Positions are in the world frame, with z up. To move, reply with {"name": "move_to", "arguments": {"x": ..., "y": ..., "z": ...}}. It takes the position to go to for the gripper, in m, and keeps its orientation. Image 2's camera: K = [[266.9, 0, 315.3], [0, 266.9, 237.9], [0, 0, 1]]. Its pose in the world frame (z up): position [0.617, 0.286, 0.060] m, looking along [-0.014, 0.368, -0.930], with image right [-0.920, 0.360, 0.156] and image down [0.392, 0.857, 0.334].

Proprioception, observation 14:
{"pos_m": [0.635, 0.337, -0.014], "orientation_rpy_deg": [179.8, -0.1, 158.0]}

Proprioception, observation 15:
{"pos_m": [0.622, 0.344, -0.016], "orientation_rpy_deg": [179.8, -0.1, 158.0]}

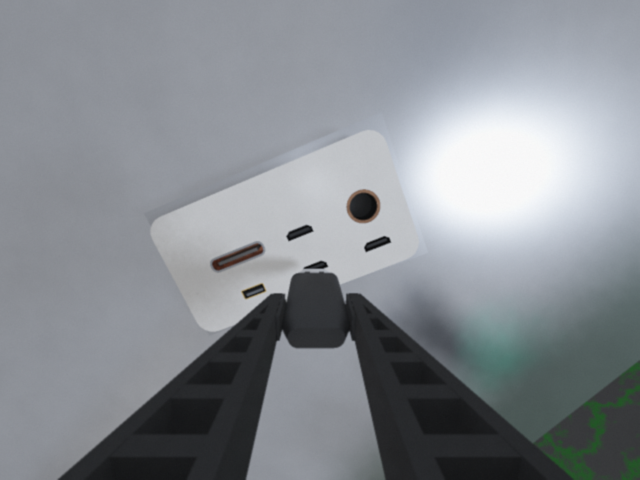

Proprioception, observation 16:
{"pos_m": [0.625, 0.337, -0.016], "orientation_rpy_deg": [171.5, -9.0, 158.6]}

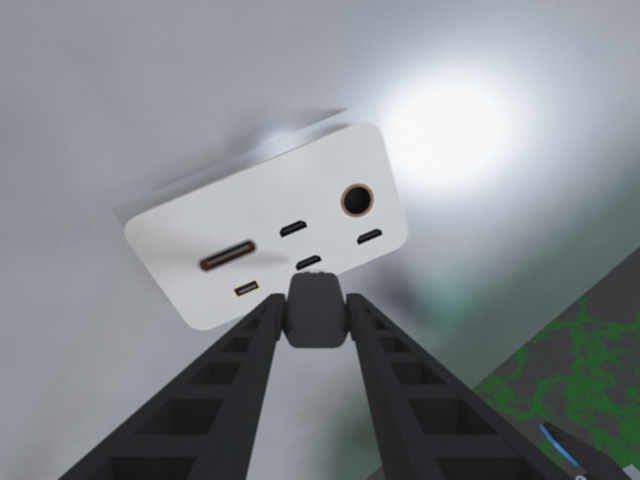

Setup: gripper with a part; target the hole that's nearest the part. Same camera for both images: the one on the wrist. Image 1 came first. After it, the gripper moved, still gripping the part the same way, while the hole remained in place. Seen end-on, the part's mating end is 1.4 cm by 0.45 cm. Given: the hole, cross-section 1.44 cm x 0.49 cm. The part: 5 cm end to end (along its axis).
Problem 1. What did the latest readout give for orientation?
[171.5, -9.0, 158.6]

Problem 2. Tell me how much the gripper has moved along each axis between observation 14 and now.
[-0.010, 0.000, -0.002]
